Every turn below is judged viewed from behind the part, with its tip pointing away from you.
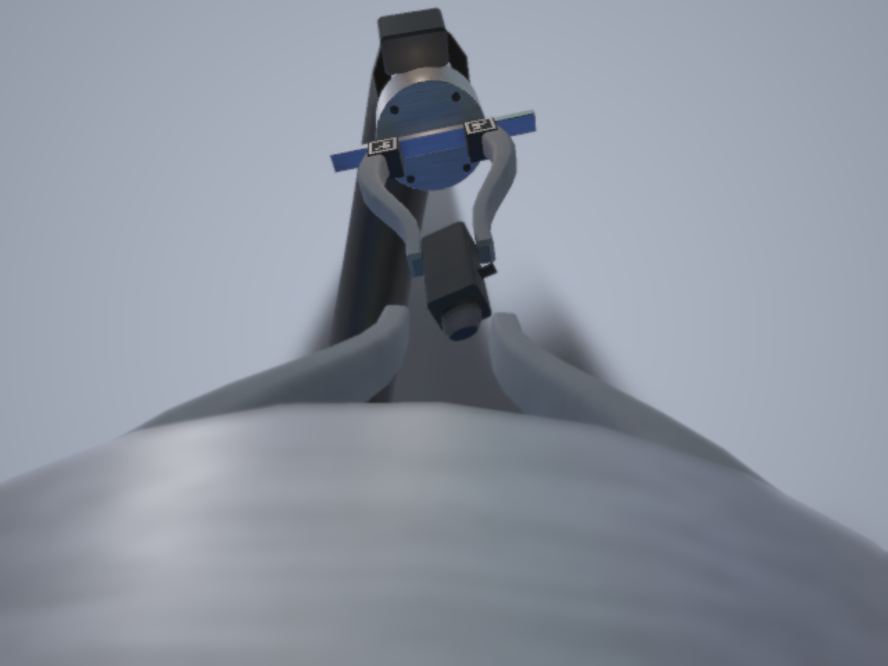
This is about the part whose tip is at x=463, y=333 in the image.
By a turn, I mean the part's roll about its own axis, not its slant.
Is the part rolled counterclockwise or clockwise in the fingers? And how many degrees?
15 deg clockwise
